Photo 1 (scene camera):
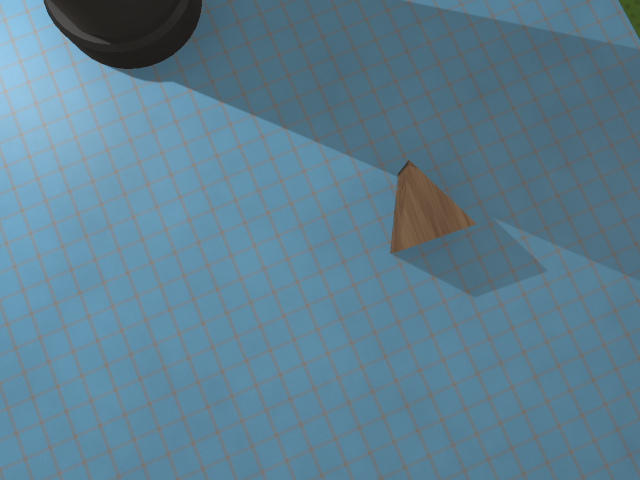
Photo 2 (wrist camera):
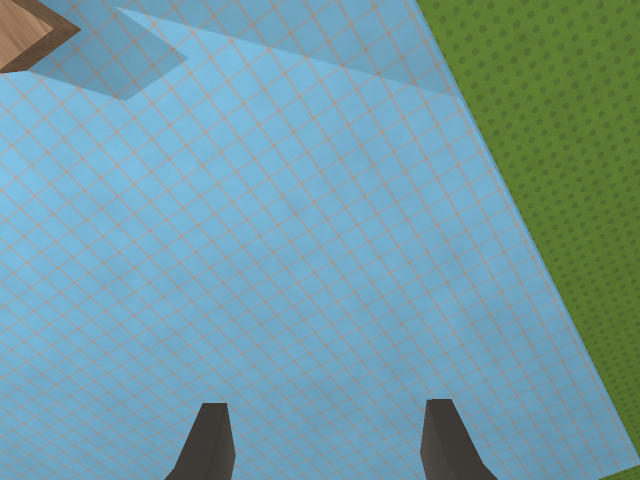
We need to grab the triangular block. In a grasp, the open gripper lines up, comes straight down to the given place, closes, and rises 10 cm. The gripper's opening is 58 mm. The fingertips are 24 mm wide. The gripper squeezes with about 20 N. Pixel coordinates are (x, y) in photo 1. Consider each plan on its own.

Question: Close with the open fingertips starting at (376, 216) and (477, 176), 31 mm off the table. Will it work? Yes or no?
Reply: No

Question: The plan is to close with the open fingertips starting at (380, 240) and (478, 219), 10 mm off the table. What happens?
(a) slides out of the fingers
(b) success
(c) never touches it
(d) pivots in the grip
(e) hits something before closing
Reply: b

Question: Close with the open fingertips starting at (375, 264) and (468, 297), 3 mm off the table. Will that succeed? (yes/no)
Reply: no

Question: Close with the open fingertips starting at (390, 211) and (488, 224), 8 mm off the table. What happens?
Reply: It's held firmly, and lifts cleanly.

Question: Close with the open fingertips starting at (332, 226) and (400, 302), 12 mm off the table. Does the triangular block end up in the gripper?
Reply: No

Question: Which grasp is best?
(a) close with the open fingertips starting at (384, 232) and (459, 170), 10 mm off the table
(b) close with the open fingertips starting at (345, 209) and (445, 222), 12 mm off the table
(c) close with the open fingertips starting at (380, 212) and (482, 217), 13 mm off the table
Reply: (c)

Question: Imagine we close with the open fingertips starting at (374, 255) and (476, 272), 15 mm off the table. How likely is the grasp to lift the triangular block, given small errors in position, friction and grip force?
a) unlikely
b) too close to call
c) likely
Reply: b
